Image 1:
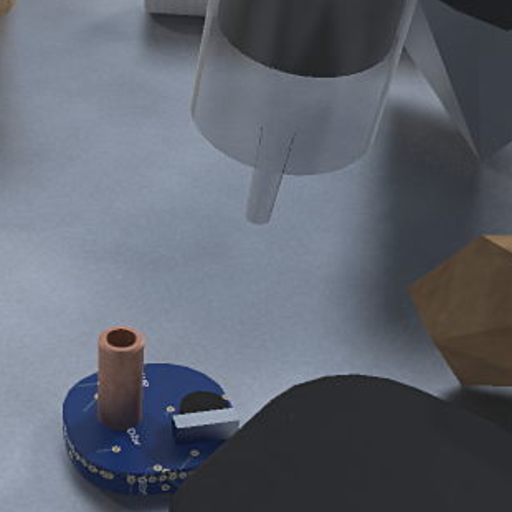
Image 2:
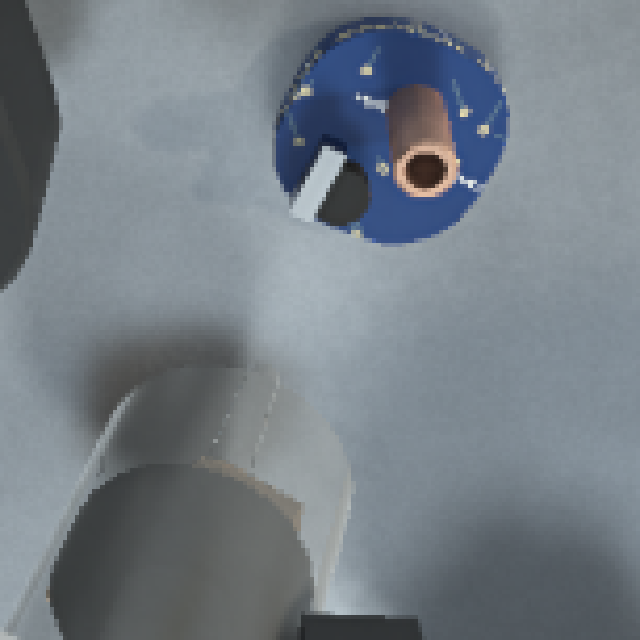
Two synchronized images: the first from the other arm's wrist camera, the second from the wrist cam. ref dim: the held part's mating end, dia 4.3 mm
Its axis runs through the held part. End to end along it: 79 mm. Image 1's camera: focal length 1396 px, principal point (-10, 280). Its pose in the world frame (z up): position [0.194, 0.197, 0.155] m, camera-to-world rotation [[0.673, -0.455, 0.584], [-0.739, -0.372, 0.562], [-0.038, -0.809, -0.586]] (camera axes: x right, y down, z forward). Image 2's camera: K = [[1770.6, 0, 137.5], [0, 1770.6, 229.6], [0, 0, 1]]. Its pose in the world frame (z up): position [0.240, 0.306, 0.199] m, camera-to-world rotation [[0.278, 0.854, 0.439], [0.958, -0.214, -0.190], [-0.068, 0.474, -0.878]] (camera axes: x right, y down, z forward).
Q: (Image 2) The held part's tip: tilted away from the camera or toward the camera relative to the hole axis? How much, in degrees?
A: 3 degrees away
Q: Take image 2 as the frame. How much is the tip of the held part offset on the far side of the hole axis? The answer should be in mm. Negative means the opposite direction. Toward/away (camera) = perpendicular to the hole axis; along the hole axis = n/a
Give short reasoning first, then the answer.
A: Image 2: tip at (263, 377), hole at (425, 170)
Image 1: tip at (257, 216), hole at (121, 338)
Let g be the gap along the axis, d the offset away from image 2's camera, and s the offset to the right in image 2
s ≈ -18.6 mm
In image 2 it looks 17.8 mm out along the axis: 0.45 g + 0.89 d + 0.09 s = 17.8
In image 1 it looks 17.2 mm out along the axis: 0.78 g + 0.43 d + 0.45 s = 17.2
Solving: g = 28.7 mm, d = 7.4 mm
Answer: +7.4
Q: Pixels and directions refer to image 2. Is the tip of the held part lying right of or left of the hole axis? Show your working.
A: Tip at (263, 377), hole at (425, 170)
Gap along the axis ≈ 28.6 mm
Pushed straight in, it lands at (264, 241)
Its miss has a component of 165.7 px left
Scale that way ≈ 8.9 px/mm
Offset = 165.7 / 8.9 = 18.6 mm
Answer: left
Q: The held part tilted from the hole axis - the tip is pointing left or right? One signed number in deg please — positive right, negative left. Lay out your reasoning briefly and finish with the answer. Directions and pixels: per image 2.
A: Tip at (263, 377)
30 mm back along its center line: (194, 555)
If it were straight, that would be at (260, 568)
The difference has a component of 64.7 px left
At about 11.62 px/mm, that's 64.7 / 11.62 = 5.6 mm
Its rear end leans asin(5.6 / 30) = 11° that way, so its tip points right
Answer: +11
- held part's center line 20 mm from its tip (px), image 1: (285, 101)
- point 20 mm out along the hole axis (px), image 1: (123, 231)
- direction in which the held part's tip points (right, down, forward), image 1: [-0.04, 0.70, 0.72]
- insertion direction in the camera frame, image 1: [0.04, 0.81, 0.59]
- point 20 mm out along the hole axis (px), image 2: (440, 258)
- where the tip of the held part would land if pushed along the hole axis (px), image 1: (243, 376)
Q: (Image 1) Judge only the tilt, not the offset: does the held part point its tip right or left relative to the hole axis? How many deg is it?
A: 6 degrees left
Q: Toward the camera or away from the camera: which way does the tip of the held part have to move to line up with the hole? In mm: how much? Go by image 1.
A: 7.4 mm away
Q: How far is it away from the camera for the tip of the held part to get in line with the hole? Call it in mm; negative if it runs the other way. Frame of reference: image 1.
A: +7.4
